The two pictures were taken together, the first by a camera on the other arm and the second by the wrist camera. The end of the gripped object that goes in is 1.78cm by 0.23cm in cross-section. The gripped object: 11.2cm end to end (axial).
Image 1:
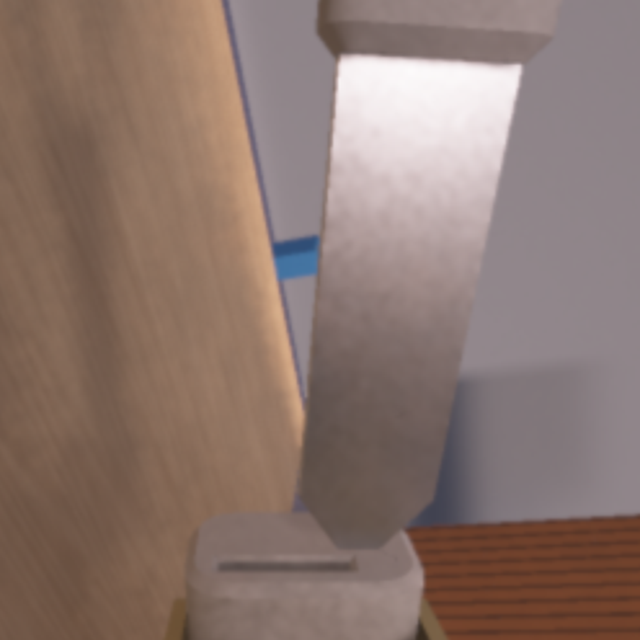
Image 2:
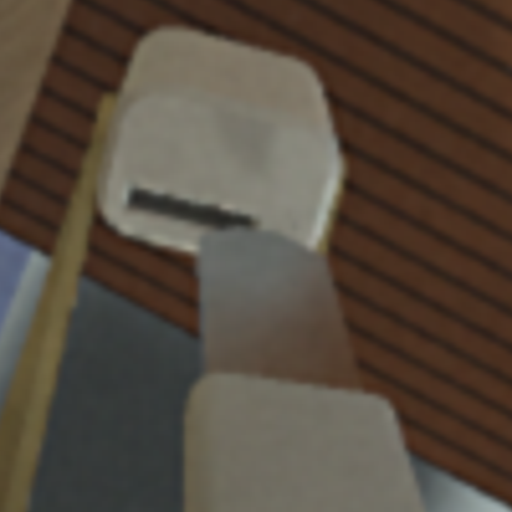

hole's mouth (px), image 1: (284, 563)
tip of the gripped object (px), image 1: (357, 547)
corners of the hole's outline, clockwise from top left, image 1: (218, 557), (350, 557), (353, 568), (217, 569)
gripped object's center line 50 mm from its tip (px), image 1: (418, 126)
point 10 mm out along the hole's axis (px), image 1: (286, 498)
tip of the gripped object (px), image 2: (258, 232)
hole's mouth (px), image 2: (190, 213)
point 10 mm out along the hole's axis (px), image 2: (188, 235)
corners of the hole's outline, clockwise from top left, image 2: (130, 186), (255, 219), (249, 239), (125, 207)
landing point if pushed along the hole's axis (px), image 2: (258, 227)
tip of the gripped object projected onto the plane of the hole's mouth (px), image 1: (356, 561)

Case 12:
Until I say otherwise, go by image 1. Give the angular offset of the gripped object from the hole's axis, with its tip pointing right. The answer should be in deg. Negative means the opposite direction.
-3.0

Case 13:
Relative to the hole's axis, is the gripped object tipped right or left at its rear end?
right

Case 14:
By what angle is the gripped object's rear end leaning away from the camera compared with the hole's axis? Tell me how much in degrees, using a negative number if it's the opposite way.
-1.1

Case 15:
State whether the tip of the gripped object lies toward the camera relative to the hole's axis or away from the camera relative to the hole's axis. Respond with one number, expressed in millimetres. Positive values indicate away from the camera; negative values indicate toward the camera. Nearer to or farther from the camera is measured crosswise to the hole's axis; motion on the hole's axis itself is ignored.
1.6

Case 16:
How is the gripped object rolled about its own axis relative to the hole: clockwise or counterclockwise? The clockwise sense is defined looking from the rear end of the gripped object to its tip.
counterclockwise

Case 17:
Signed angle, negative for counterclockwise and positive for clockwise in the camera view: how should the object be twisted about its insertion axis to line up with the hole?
4.3°
